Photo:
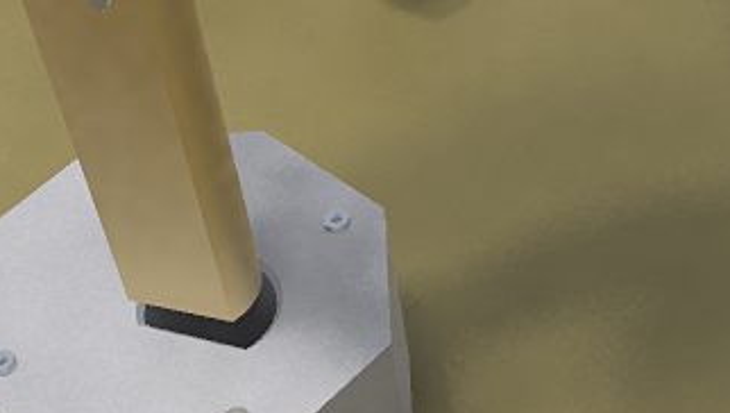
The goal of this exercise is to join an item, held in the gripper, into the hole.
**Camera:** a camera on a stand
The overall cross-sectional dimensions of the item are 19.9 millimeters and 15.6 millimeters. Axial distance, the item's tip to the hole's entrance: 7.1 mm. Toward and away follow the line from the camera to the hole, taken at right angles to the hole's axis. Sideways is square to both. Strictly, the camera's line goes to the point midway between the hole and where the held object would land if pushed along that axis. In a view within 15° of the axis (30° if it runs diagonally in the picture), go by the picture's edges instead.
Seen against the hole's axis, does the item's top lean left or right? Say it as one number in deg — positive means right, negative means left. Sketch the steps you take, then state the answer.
Leading end at (194, 282)
50 mm back along its center line: (112, 11)
If it were straight, that would be at (109, 16)
The difference has a component of 4.8 px right
At about 8.27 px/mm, that's 4.8 / 8.27 = 0.6 mm
Its top leans asin(0.6 / 50) = 1° that way, so its leading end points left
=> 1
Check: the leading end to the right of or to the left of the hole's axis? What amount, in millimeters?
1.1 mm left
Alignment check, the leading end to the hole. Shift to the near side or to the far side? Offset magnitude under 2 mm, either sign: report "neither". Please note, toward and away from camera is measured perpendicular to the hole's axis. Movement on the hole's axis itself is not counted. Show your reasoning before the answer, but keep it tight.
Leading end at (194, 282), hole at (209, 303)
Gap along the axis ≈ 7.1 mm
Pushed straight in, it lands at (204, 312)
Its miss has a component of 7.2 px to the near side
Scale that way ≈ 5.08 px/mm
Offset = 7.2 / 5.08 = 1.4 mm
=> neither
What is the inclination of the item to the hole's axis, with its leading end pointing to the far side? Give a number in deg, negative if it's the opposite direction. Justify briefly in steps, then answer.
If it were straight, the item would be seen about 42° from end-on
It's seen about 43° from end-on
Its top leans 43 - 42 = 1° to the far side, so its leading end points to the near side
=> -1
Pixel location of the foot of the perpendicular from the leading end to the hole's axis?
(199, 273)
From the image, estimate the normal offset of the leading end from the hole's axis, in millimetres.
1.8
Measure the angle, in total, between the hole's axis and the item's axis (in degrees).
1
